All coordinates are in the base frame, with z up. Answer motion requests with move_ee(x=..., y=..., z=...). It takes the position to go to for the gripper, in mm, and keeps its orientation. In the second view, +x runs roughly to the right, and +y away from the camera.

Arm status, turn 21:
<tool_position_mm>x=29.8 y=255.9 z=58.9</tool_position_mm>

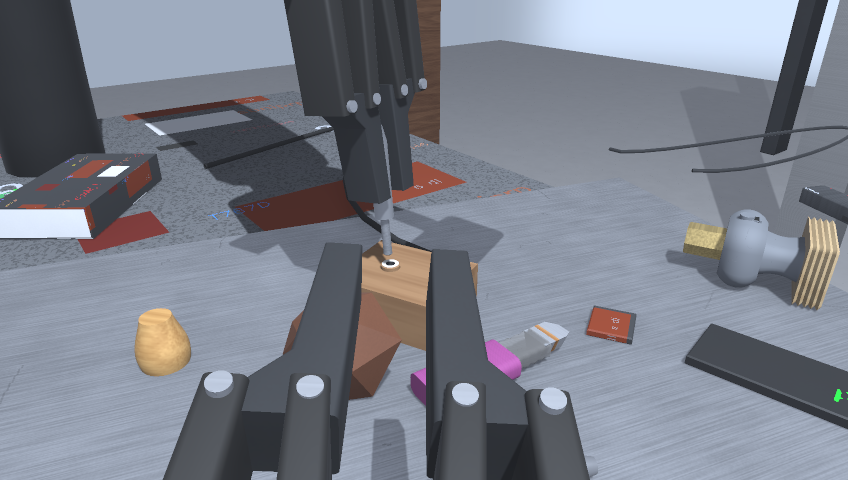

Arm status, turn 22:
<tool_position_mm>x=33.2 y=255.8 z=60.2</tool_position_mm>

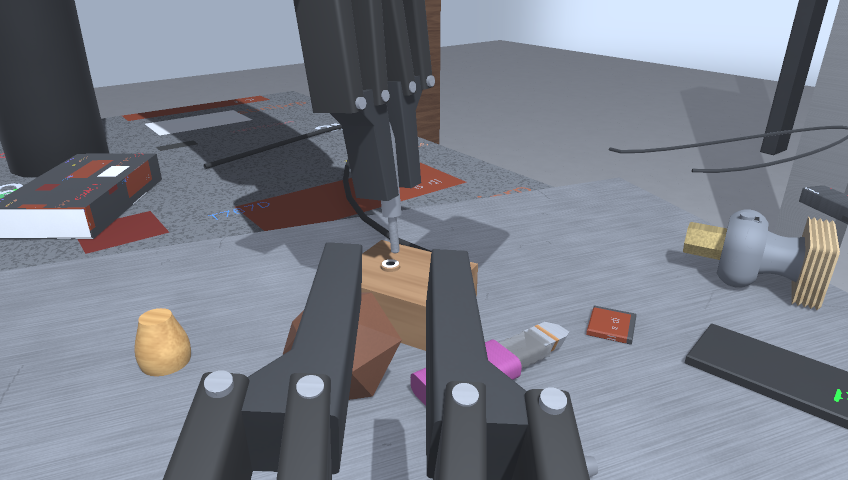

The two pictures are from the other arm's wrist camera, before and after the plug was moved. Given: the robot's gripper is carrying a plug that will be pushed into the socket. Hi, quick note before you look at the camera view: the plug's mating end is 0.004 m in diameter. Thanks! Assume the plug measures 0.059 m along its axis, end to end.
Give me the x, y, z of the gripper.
x=33.2 y=255.8 z=60.2
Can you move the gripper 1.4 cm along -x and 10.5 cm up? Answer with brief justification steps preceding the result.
Now at x=33.2 y=255.8 z=60.2
Move by x=-14.0 y=0.0 z=105.0
x: 33.2 - 14.0 = 19.2
y: 255.8 + 0.0 = 255.8
z: 60.2 + 105.0 = 165.2
=> move_ee(x=19.2, y=255.8, z=165.2)
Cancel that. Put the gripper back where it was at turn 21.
move_ee(x=29.8, y=255.9, z=58.9)
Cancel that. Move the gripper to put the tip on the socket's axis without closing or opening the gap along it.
move_ee(x=30.5, y=257.5, z=60.2)
